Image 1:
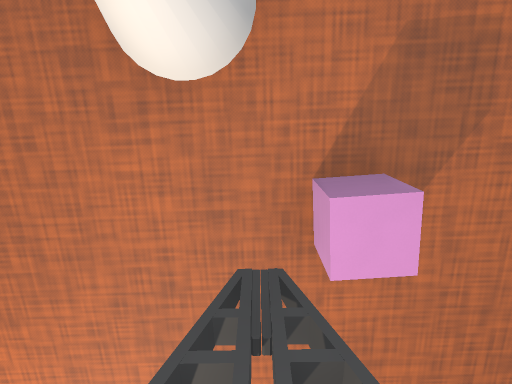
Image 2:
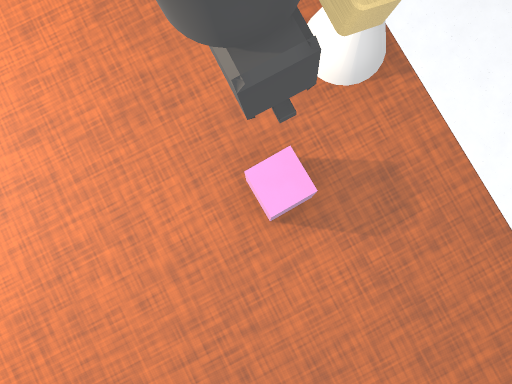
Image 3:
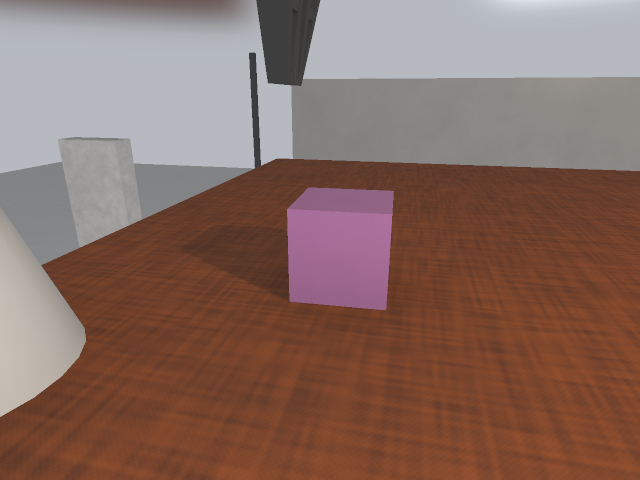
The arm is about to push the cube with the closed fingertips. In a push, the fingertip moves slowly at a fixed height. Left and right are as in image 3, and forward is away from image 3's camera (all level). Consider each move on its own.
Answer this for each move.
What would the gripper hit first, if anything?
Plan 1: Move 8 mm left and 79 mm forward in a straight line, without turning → Nothing
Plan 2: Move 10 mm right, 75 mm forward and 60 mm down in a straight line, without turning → The cube
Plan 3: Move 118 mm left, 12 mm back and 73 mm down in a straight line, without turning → The cone
